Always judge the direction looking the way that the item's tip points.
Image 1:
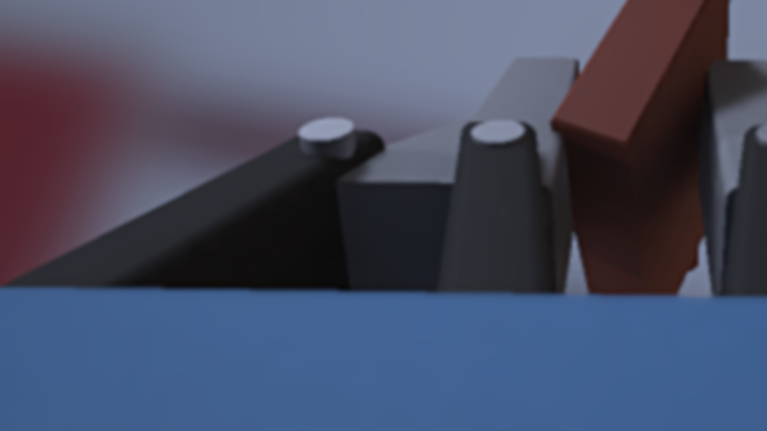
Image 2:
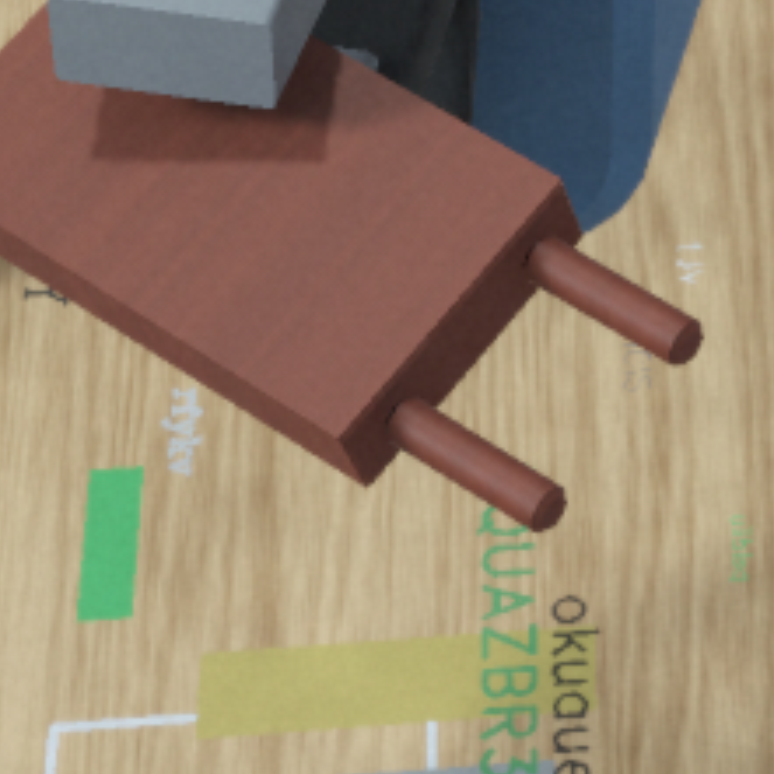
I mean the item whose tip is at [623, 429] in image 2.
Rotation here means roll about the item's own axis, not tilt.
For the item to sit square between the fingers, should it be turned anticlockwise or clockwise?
anticlockwise

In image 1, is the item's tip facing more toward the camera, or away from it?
away
